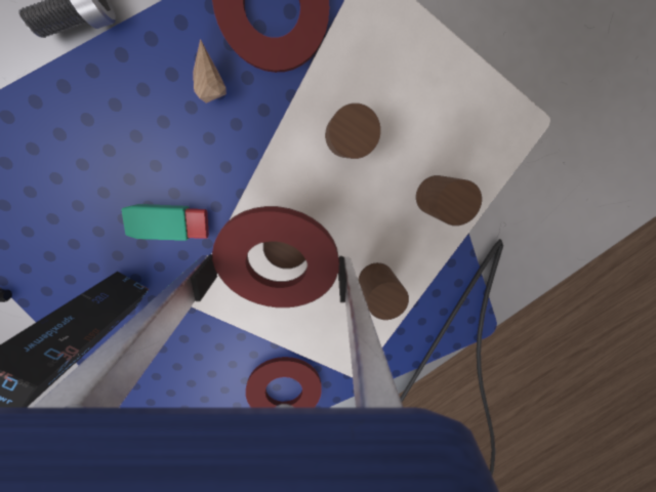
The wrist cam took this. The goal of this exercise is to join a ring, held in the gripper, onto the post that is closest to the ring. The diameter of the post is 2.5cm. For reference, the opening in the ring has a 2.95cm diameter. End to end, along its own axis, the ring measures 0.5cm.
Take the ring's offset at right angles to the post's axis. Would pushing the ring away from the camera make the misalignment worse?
Yes

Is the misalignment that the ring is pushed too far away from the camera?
Yes

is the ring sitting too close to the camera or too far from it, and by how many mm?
too far from the camera, 3.4 mm

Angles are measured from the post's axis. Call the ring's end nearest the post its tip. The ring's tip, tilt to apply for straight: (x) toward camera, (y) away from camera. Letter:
y

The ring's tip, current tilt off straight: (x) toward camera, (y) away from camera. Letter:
x

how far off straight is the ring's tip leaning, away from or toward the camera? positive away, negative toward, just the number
-19°

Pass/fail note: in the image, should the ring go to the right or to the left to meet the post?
To the right
